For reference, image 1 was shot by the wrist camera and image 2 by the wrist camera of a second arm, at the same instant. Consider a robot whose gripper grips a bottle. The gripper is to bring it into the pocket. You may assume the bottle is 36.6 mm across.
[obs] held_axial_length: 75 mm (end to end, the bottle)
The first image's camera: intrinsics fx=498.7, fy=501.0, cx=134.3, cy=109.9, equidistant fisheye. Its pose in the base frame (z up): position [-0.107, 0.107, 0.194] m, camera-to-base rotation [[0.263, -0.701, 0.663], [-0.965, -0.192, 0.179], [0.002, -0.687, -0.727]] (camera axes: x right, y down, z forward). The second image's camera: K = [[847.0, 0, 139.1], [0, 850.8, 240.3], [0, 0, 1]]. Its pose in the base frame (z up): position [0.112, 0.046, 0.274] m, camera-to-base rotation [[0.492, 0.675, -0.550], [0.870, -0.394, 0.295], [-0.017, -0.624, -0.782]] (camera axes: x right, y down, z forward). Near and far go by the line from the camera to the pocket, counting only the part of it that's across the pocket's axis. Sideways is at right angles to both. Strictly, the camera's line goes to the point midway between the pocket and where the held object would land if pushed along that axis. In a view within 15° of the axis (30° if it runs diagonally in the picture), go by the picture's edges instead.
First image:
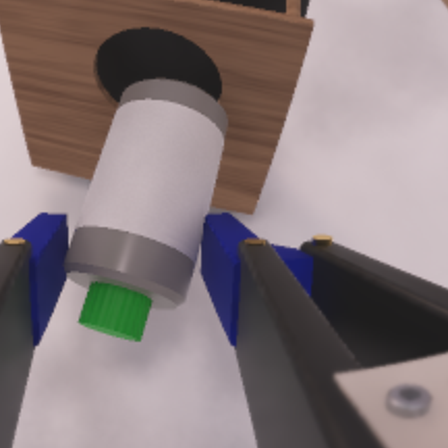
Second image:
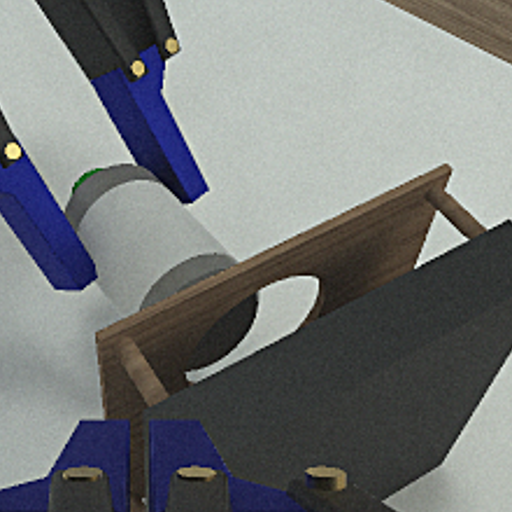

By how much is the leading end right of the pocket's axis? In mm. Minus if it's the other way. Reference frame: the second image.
-9.0
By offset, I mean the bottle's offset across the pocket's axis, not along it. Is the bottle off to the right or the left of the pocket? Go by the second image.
It's off to the left.
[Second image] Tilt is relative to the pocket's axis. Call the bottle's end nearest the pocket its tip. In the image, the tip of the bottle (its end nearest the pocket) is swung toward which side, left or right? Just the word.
right
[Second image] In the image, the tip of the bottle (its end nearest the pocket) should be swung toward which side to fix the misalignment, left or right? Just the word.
left
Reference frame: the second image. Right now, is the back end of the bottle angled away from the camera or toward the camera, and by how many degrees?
Away from the camera, 11 degrees
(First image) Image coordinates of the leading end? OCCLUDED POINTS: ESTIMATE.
(175, 108)
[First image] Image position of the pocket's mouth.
(156, 81)
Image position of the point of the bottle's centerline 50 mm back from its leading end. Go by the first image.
(134, 250)
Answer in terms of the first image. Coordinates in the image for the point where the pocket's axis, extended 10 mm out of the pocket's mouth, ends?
(149, 101)
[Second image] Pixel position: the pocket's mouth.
(250, 328)
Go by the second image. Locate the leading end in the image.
(209, 326)
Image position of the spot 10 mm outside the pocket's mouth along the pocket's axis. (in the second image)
(230, 301)
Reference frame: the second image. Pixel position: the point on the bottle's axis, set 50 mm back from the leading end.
(128, 230)
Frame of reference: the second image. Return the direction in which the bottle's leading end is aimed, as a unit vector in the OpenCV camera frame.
[0.46, 0.54, -0.70]
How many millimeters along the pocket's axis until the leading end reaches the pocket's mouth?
7.8 mm
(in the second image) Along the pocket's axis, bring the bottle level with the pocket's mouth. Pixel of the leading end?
(224, 347)
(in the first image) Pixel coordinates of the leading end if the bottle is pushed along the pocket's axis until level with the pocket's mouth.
(180, 92)
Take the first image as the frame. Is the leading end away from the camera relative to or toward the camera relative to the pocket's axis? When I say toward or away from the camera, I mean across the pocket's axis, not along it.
Away
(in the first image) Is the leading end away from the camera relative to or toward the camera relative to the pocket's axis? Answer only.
Away
